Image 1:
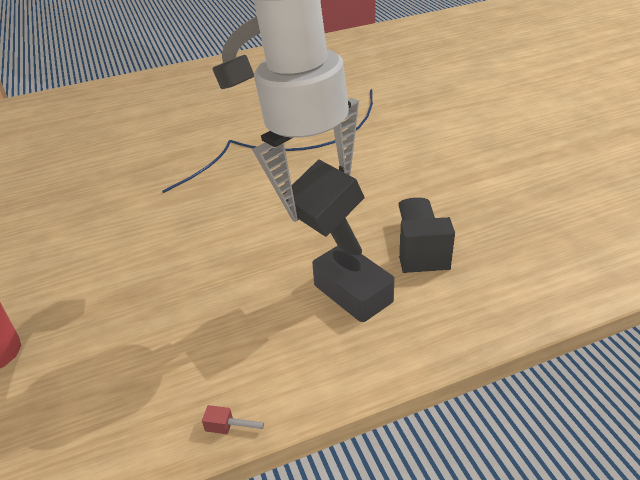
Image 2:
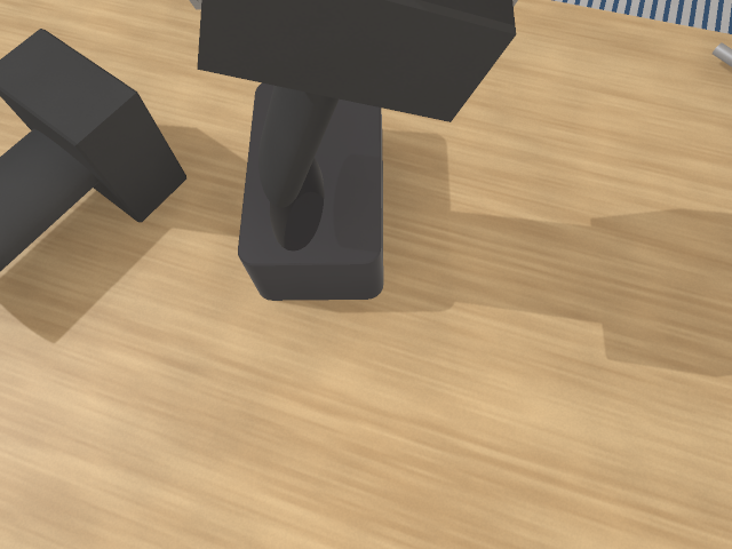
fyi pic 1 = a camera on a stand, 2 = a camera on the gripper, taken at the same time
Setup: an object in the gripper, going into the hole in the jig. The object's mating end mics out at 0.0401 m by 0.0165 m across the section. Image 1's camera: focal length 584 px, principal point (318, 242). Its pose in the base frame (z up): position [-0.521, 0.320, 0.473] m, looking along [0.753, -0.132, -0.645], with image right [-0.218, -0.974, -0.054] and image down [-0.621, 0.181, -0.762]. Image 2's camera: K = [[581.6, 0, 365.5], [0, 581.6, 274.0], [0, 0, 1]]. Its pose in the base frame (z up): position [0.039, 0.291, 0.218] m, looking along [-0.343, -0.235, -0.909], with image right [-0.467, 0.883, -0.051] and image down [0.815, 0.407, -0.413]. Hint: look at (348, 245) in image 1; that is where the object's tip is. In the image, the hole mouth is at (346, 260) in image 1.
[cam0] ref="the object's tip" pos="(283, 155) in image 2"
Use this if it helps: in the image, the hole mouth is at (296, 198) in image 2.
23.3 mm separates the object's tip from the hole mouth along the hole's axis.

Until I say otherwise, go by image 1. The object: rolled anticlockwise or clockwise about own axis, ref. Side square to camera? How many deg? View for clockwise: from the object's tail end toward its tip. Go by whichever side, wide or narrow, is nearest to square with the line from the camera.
anticlockwise, 22°
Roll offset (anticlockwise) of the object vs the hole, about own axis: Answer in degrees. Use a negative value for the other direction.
0
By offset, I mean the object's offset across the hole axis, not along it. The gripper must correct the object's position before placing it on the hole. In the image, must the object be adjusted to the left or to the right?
To the left
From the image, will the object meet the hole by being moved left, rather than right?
Yes
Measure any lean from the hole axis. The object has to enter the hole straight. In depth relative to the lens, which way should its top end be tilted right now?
Away from the lens
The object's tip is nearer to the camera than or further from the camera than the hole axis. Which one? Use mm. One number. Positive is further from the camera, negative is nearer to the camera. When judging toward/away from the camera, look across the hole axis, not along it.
-1.3
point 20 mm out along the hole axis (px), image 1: (346, 247)
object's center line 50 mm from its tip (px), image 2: (316, 54)
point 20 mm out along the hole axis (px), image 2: (287, 167)
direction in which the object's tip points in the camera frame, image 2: [-0.30, 0.35, 0.89]
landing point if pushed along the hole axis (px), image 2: (294, 192)
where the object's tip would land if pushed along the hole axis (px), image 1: (349, 261)
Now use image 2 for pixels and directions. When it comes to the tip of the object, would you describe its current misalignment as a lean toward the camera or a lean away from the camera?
Away
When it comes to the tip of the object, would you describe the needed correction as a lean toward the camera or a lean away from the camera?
Toward
